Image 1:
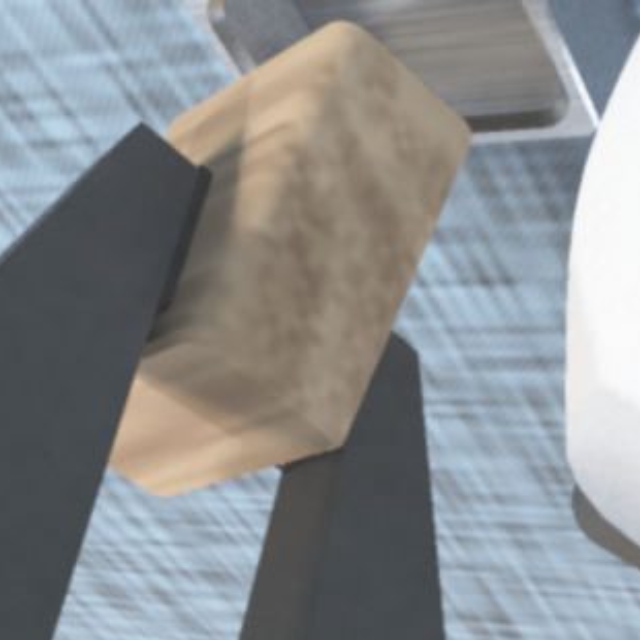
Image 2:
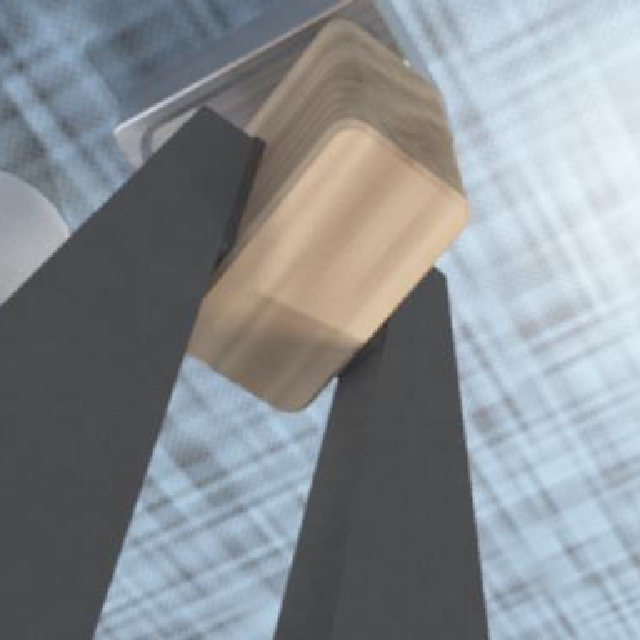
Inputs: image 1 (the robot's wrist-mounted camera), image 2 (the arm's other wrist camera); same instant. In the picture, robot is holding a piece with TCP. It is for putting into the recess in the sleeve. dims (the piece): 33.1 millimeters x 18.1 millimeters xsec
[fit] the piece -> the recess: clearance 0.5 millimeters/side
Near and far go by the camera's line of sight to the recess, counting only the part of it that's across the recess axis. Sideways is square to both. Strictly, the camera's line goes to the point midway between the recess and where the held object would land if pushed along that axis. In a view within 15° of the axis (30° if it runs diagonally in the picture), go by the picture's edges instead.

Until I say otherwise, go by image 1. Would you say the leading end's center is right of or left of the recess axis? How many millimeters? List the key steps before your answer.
Leading end at (318, 127), recess at (385, 59)
Gap along the axis ≈ 9.0 mm
Pushed straight in, it lands at (348, 64)
Its miss has a component of 31.2 px left
Scale that way ≈ 9.91 px/mm
Offset = 31.2 / 9.91 = 3.1 mm
=> 3.1 mm left
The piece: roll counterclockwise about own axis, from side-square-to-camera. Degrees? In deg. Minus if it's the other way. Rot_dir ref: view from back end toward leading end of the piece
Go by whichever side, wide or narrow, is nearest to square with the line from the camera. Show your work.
Across its leading end, its midline runs from (256, 73) to (377, 178)
Square to the camera, that would run from (243, 88) to (391, 165)
So it's rolled about 22° clockwise
=> -22
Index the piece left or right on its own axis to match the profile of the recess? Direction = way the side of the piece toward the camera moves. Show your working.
Across its leading end, its midline runs from (256, 73) to (377, 178)
Matched to the recess, that would run from (278, 66) to (354, 183)
So it's rolled about 22° left
=> Right
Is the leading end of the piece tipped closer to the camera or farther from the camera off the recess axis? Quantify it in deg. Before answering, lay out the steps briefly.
Leading end at (318, 127)
30 mm back along its center line: (204, 366)
If it were straight, that would be at (205, 358)
The difference has a component of 7.4 px farther from the camera
At about 5.29 px/mm, that's 7.4 / 5.29 = 1.4 mm
Its back end leans asin(1.4 / 30) = 3° that way, so its leading end points closer to the camera
=> 3° closer
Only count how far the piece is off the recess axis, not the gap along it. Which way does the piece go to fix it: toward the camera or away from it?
Toward the camera, 3.3 mm.
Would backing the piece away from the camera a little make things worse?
Yes
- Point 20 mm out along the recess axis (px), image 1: (317, 204)
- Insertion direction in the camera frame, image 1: [0.30, -0.83, 0.46]
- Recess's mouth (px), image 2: (286, 141)
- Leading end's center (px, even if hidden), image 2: (315, 152)
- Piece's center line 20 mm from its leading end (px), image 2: (317, 214)
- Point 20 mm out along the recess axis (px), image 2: (284, 206)
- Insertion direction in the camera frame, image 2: [-0.11, -0.59, 0.80]
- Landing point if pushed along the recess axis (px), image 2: (315, 124)
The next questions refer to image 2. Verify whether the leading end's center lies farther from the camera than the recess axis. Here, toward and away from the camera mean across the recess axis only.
No
